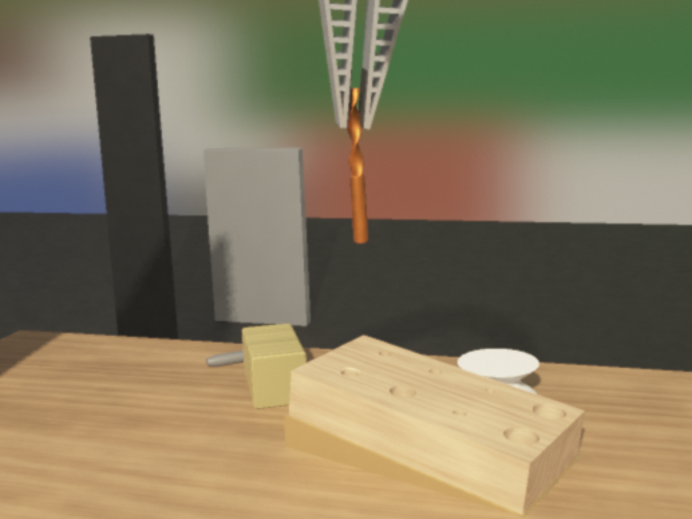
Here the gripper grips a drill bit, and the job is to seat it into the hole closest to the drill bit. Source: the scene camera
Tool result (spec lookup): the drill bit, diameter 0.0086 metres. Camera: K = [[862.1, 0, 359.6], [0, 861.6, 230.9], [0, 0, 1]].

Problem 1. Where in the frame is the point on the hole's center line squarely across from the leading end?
[360, 240]
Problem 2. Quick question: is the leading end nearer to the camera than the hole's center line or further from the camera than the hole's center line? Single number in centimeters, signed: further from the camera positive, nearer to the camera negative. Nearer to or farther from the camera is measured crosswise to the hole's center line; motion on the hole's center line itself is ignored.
-0.08
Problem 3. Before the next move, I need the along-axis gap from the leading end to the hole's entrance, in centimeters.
8.44 cm
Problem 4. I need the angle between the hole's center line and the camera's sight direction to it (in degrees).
64.9°
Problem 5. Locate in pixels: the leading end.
[361, 241]
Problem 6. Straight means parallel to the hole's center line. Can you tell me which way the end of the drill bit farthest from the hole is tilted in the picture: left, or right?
Left
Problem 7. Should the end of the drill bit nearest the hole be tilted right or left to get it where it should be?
left
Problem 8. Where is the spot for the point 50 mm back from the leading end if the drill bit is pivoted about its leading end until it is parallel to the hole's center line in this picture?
[367, 157]
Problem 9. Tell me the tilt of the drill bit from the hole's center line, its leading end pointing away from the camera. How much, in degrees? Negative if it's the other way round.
+1.7
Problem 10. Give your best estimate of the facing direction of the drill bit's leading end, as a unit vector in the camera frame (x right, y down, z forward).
[0.06, 0.95, 0.30]
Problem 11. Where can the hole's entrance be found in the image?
[350, 372]
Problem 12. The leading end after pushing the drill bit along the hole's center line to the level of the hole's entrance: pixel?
[350, 372]
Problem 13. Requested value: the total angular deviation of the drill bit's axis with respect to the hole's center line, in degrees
7.8°
